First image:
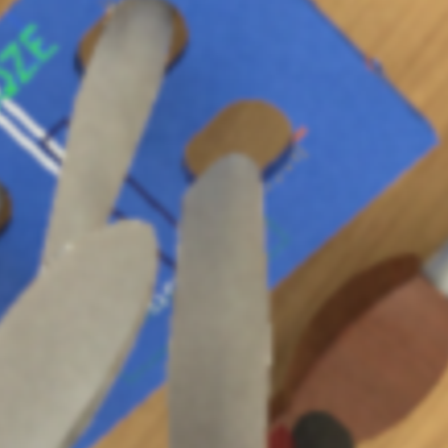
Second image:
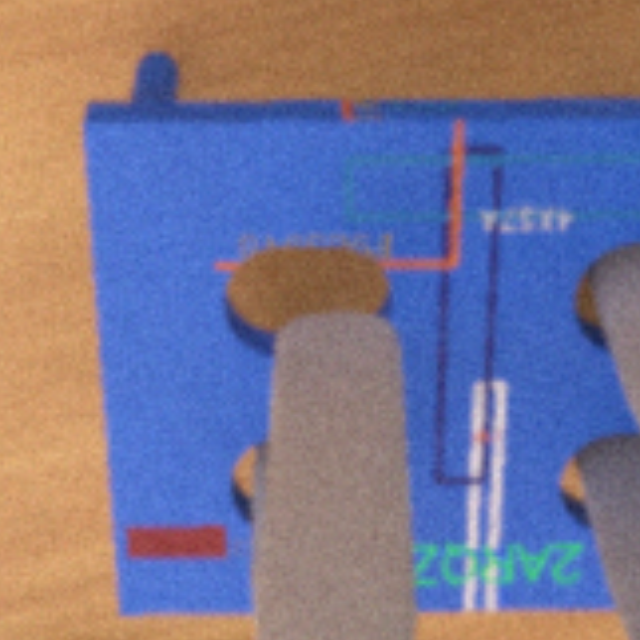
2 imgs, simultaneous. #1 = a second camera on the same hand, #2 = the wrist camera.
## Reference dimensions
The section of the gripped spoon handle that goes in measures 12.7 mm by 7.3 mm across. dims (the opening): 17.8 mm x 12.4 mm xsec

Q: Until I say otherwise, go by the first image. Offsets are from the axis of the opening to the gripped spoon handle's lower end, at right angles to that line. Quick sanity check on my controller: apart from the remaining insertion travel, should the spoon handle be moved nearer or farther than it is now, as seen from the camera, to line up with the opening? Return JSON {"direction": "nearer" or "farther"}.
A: {"direction": "nearer"}

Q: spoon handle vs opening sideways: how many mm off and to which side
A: 2 mm, left

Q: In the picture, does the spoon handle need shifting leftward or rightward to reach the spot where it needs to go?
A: It needs shifting rightward.
